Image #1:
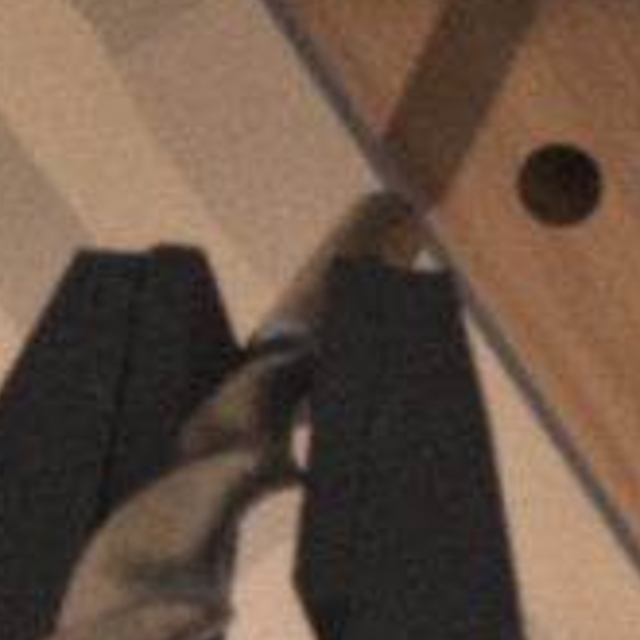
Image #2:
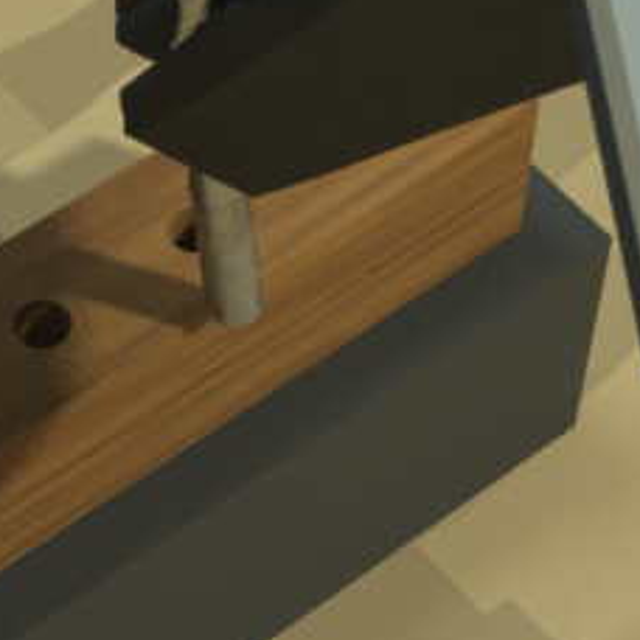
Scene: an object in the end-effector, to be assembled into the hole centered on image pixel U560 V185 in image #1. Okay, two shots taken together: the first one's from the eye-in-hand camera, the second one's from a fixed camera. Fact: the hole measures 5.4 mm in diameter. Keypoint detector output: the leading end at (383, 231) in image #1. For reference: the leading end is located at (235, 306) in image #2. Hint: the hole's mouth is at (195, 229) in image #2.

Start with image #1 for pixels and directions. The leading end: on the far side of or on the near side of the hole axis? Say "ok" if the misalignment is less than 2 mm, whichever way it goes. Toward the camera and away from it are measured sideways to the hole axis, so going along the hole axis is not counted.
Far side

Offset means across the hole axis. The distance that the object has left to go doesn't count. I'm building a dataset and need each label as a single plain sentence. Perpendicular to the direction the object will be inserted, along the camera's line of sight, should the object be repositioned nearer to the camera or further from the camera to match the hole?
It should be repositioned nearer to the camera.

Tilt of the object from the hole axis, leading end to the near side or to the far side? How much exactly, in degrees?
Far side, 5 degrees

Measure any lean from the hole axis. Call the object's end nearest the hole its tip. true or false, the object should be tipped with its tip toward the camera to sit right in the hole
true
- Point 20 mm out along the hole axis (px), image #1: (546, 294)
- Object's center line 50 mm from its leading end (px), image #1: (189, 542)
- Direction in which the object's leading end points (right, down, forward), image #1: [0.00, -0.38, 0.92]
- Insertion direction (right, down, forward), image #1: [0.00, -0.46, 0.89]
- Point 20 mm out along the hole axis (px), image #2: (195, 94)
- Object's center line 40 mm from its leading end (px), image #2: (196, 24)
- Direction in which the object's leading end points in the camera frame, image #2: [0.10, 0.64, 0.77]
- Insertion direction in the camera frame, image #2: [0.01, 0.65, 0.76]
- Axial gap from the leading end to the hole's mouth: 2.2 mm
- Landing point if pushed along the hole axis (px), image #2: (234, 320)
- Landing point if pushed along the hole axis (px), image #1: (387, 220)
